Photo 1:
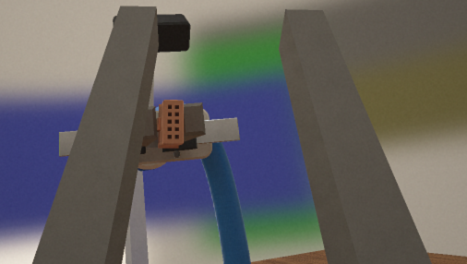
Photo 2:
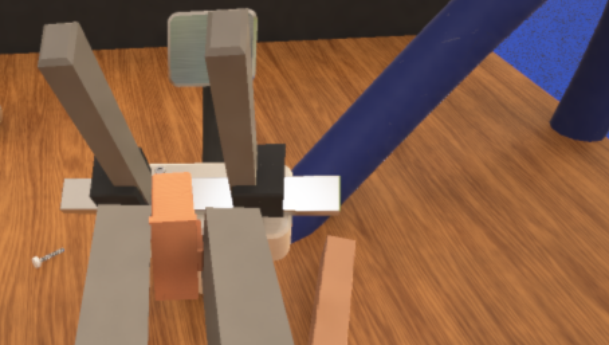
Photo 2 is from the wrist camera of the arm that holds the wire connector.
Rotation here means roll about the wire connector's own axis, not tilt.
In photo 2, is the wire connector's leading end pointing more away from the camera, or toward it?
away

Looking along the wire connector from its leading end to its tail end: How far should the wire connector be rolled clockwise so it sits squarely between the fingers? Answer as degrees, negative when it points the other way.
-5

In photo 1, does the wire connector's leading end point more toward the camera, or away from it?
toward
